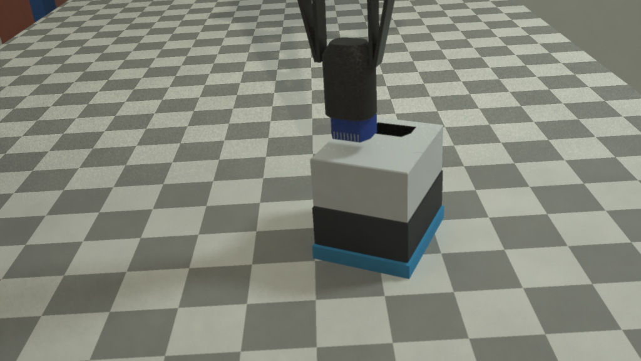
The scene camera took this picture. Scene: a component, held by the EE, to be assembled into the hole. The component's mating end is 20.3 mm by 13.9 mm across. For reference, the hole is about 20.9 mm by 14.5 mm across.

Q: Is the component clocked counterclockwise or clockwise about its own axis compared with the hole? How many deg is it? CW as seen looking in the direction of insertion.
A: 0°

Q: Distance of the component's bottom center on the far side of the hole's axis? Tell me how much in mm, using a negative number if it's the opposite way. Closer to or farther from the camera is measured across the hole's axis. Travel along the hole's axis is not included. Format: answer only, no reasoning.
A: -21

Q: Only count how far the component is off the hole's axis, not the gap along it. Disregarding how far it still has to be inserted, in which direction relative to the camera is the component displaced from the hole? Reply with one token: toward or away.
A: toward

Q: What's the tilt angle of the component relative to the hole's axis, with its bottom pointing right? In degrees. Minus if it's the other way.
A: 0

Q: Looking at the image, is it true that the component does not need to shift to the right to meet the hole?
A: No

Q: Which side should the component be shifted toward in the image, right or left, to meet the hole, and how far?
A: Right, 20 mm
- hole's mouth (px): [392, 129]
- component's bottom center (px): [351, 135]
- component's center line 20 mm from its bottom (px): [350, 95]
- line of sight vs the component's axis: 66°
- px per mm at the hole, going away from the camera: 0.8
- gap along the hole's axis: 7 mm
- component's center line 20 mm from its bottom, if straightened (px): [350, 95]
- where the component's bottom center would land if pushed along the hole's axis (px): [352, 147]
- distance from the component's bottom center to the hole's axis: 29 mm
